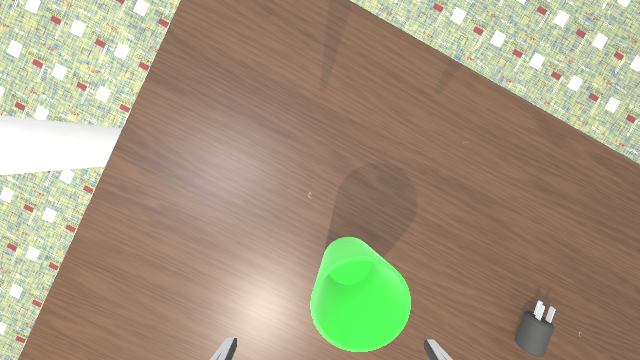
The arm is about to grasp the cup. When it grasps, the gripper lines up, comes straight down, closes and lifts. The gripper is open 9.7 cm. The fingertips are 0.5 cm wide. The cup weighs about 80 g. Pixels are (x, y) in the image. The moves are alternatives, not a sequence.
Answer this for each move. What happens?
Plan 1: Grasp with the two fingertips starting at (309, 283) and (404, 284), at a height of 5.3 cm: It's held firmly, and lifts cleanly.
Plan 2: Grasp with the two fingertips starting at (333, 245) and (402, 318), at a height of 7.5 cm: It's held firmly, and lifts cleanly.
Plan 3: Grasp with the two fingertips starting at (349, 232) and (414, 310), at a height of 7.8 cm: It slips out as the fingers close.
